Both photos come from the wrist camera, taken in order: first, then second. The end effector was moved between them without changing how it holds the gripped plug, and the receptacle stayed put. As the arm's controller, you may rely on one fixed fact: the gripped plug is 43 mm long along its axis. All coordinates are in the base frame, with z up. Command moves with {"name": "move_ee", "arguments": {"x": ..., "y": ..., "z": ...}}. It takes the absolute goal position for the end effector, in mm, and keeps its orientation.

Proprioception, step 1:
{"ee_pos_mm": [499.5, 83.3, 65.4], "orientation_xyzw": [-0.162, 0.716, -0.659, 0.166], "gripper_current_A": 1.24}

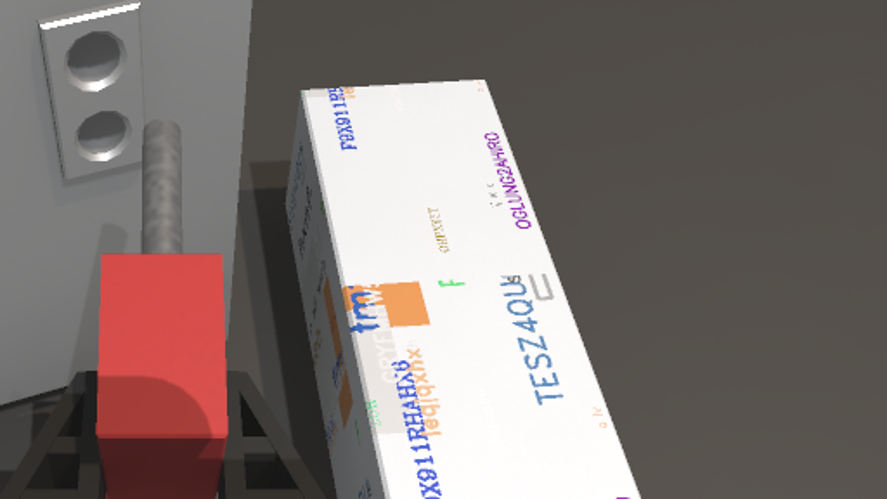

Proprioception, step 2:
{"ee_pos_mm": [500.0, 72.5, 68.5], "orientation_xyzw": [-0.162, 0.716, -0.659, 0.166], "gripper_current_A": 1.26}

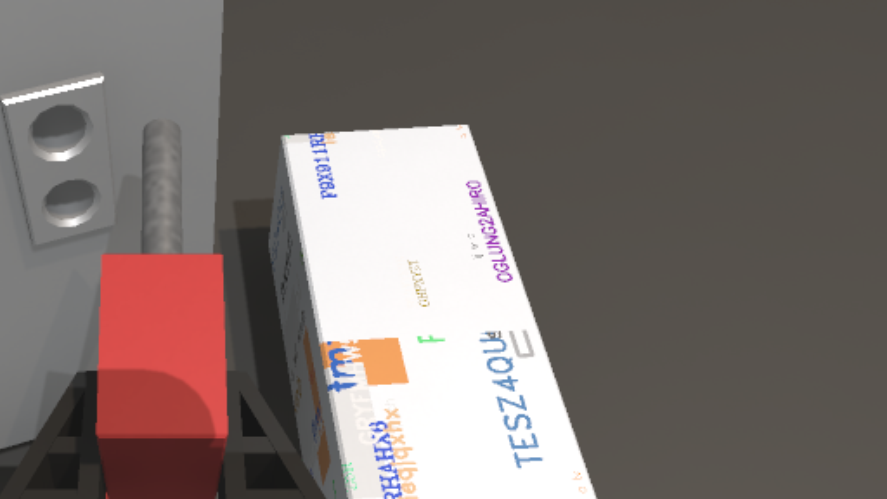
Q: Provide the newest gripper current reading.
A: 1.26 A

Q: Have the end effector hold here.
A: {"name": "move_ee", "arguments": {"x": 500.0, "y": 72.5, "z": 68.5}}
